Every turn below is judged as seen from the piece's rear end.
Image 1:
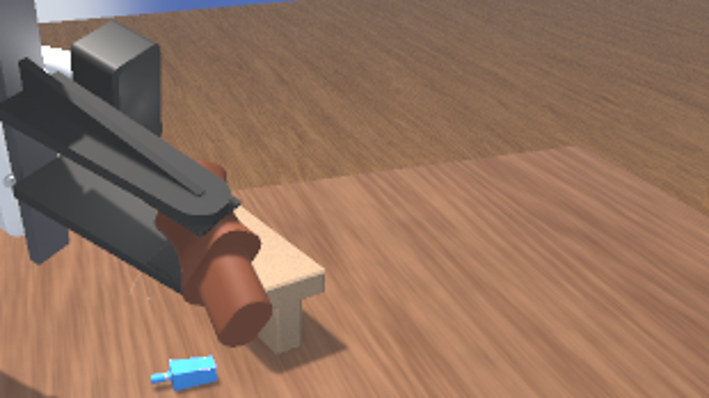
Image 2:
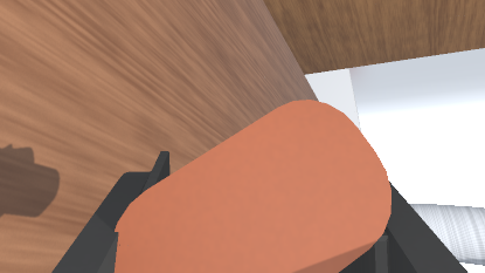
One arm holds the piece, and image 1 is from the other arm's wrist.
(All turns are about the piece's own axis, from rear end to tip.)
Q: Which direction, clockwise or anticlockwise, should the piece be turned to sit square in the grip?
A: Clockwise
